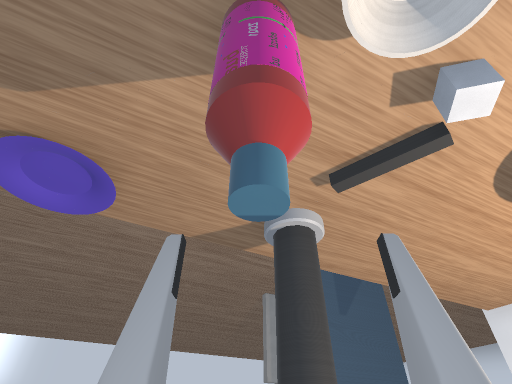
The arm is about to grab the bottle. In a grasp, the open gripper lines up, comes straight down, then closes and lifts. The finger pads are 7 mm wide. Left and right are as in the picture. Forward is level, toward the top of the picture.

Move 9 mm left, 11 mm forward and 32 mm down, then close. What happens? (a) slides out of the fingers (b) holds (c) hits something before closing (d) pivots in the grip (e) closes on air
b

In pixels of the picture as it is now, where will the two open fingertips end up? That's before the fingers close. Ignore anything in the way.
[172, 170] and [350, 168]

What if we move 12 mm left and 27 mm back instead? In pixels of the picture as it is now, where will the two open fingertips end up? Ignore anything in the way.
[171, 263] and [339, 263]

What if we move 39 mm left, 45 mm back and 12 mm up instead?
[125, 298] and [286, 297]

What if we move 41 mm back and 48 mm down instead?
[206, 206] and [339, 205]

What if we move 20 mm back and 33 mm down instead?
[200, 205] and [352, 204]
